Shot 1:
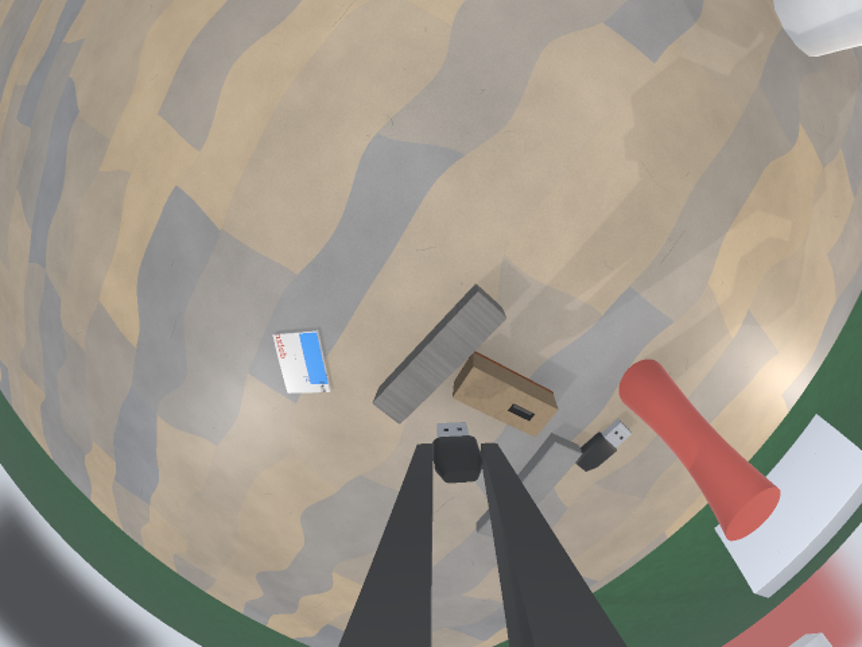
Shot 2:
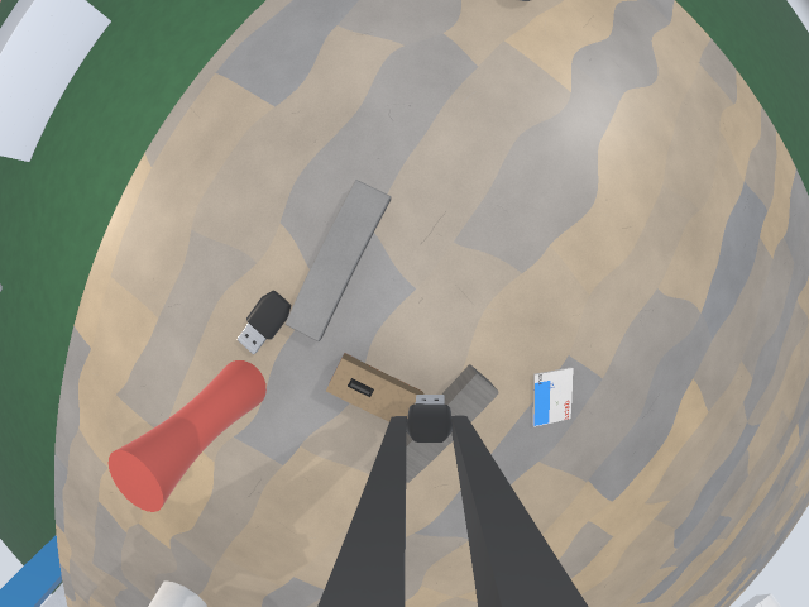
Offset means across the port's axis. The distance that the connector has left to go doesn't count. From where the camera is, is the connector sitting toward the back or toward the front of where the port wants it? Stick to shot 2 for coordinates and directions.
back

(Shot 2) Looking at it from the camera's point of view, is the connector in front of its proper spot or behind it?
behind

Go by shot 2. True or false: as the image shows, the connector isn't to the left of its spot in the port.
True

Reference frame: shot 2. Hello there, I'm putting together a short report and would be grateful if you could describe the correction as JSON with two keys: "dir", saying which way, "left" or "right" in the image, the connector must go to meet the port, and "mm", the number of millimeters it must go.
{"dir": "left", "mm": 30.1}

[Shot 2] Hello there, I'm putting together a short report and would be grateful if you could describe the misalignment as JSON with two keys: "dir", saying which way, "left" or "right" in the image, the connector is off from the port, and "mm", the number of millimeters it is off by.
{"dir": "right", "mm": 30.1}

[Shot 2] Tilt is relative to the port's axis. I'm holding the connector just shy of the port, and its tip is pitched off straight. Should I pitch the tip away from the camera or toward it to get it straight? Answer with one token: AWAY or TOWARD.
AWAY

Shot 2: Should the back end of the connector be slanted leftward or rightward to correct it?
It should be slanted rightward.

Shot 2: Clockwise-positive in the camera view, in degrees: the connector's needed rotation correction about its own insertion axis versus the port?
28°
